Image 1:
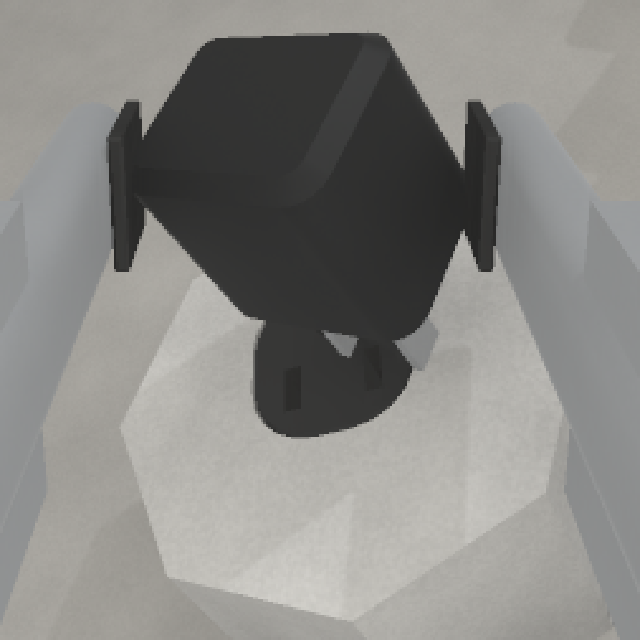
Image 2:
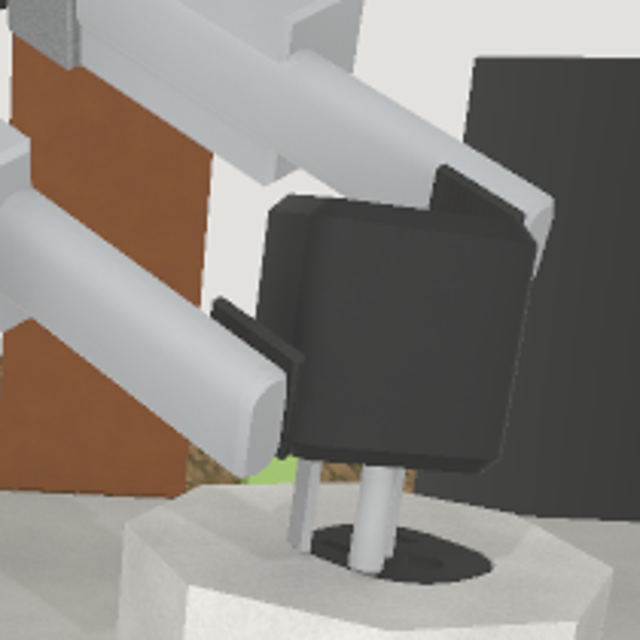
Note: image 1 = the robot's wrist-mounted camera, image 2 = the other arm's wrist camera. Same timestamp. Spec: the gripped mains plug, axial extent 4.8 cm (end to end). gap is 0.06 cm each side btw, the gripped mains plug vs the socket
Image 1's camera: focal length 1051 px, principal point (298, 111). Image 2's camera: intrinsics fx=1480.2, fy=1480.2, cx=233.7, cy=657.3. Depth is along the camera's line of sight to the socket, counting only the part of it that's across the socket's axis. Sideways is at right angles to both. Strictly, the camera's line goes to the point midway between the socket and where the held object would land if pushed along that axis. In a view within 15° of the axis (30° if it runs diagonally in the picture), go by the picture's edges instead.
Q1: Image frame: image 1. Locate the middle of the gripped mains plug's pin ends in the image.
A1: (403, 315)

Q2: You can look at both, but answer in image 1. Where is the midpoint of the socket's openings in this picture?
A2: (330, 350)

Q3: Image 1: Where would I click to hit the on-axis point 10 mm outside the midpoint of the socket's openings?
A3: (305, 310)

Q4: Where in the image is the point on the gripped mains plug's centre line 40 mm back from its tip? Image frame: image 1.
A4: (277, 144)

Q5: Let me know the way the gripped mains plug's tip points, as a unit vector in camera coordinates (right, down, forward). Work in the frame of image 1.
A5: [0.46, 0.65, 0.60]

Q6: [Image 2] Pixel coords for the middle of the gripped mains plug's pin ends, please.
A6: (350, 560)

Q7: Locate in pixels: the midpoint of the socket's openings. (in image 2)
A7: (394, 551)

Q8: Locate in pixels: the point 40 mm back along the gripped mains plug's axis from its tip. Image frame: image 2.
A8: (393, 272)

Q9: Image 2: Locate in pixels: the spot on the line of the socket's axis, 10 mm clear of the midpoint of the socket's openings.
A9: (403, 486)

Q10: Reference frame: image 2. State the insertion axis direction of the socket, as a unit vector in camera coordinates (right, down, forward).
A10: [-0.09, 0.93, 0.36]

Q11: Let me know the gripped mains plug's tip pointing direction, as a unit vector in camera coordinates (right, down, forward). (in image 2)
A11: [-0.12, 0.95, 0.29]

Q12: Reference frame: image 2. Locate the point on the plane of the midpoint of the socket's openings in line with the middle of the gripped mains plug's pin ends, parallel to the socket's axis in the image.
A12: (349, 567)

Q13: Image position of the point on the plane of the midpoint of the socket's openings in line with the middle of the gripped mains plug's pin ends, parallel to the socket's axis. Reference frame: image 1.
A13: (405, 319)

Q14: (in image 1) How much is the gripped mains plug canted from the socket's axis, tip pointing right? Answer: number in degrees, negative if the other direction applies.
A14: 5

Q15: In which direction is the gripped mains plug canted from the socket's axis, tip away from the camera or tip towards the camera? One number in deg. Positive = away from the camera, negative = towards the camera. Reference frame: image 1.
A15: 0

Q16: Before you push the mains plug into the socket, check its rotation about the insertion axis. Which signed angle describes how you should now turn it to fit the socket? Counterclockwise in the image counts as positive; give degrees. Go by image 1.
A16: +29°

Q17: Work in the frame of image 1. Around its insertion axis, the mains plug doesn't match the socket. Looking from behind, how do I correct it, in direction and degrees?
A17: Counter-clockwise by 29°

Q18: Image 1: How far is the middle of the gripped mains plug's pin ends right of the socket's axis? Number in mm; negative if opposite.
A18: 12.0
